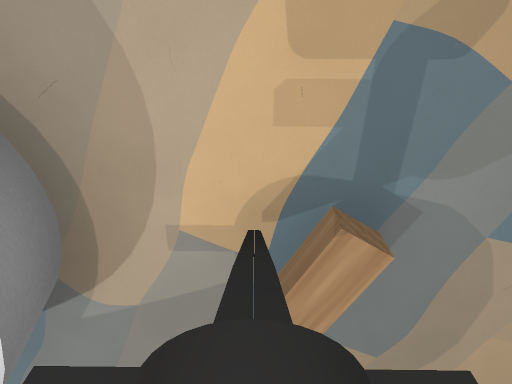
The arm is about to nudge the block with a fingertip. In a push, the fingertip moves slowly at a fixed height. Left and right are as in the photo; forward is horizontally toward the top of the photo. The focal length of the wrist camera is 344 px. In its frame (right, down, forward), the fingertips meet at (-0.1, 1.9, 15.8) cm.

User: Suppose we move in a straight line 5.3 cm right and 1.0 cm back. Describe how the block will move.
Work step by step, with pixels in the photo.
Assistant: The push goes from (254, 233) to (366, 252).
In the photo, it goes mostly right.
The center of mass is at (325, 273). Projected to the push's height, it's at (324, 269).
The push's line passes above the center of mass.
Pushing right, above the center of mass, turns it clockwise.
Answer: It slides, and turns clockwise by about 45° (seen from above).

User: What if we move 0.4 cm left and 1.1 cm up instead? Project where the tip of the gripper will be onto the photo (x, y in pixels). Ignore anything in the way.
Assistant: (245, 248)
